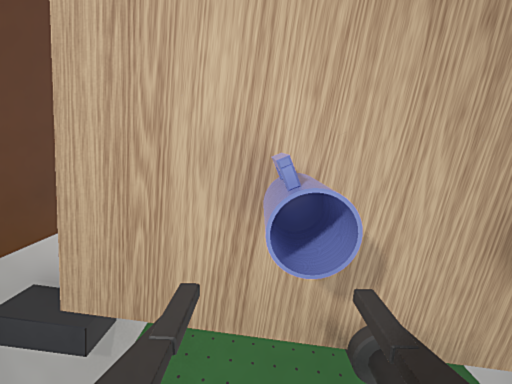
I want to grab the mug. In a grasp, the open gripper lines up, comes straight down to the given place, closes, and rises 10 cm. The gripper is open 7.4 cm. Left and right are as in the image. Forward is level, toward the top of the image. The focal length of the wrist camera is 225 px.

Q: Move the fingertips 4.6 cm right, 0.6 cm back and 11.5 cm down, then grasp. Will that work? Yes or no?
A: No
